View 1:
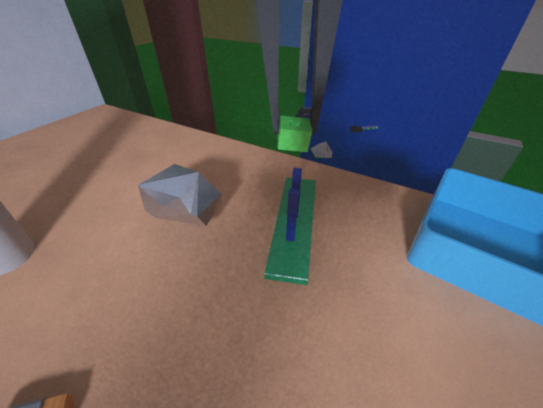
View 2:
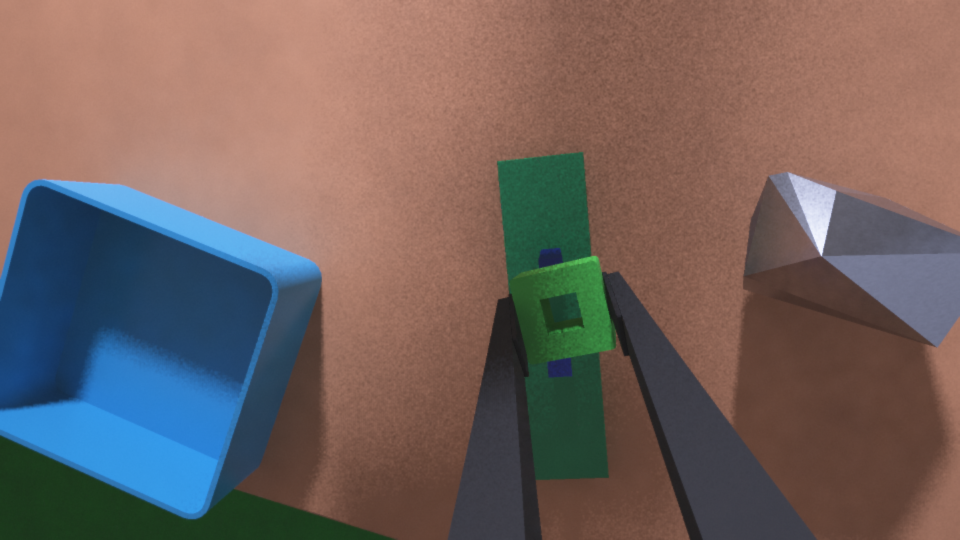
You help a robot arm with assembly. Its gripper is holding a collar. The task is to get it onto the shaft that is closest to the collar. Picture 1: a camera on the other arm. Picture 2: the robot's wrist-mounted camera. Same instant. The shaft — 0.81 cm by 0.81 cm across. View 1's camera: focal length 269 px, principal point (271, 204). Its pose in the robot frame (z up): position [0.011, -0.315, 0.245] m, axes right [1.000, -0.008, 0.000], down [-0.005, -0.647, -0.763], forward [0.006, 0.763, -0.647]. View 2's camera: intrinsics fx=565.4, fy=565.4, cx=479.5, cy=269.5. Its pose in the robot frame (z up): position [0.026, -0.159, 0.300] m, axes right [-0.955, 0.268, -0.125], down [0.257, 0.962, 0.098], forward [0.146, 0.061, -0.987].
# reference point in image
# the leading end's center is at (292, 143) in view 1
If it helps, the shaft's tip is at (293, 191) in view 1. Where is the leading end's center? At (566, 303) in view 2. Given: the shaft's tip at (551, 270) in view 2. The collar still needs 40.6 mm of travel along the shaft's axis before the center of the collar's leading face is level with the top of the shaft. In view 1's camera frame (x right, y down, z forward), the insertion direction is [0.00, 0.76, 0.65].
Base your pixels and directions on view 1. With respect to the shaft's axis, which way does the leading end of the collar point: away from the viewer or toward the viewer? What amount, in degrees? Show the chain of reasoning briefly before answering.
If it were straight, the collar would be seen about 62° from end-on
It's seen about 62° from end-on
Its back end leans 62 - 62 = 0°
Answer: 0 degrees
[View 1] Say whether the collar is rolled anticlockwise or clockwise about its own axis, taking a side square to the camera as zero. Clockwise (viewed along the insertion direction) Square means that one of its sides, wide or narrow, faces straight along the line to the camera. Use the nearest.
anticlockwise
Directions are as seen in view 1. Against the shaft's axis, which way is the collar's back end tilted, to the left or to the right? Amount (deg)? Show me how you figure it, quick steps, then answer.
Leading end at (292, 143)
10 mm back along its center line: (294, 131)
If it were straight, that would be at (293, 130)
The difference has a component of 1.4 px to the right
At about 1.41 px/mm, that's 1.4 / 1.41 = 1.0 mm
Its back end leans asin(1.0 / 10) = 6° that way, so its leading end points to the left
Answer: right, 6 degrees
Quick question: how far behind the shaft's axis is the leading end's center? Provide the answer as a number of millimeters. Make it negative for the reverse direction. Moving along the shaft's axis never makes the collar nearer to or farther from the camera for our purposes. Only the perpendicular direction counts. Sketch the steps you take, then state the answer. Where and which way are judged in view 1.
Leading end at (292, 143), shaft at (293, 191)
Gap along the axis ≈ 40.6 mm
Pushed straight on, it lands at (289, 187)
Its miss has a component of 3.9 px away from the viewer
Scale that way ≈ 0.73 px/mm
Offset = 3.9 / 0.73 = 5.3 mm
Answer: +5.3
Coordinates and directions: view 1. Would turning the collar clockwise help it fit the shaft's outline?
Yes.
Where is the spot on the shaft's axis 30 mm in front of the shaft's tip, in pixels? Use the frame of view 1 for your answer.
(295, 160)
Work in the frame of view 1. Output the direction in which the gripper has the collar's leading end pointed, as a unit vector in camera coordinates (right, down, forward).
[-0.10, 0.75, 0.66]
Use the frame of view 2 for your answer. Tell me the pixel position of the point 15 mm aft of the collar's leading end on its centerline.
(562, 313)
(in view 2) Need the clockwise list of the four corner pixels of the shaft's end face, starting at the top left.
(538, 259), (562, 257), (564, 281), (540, 283)
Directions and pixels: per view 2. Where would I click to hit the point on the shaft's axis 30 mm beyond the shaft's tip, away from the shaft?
(551, 280)
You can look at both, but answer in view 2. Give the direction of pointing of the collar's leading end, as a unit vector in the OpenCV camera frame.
[0.22, -0.10, 0.97]
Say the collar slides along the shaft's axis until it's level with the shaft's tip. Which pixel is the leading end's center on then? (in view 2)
(563, 284)
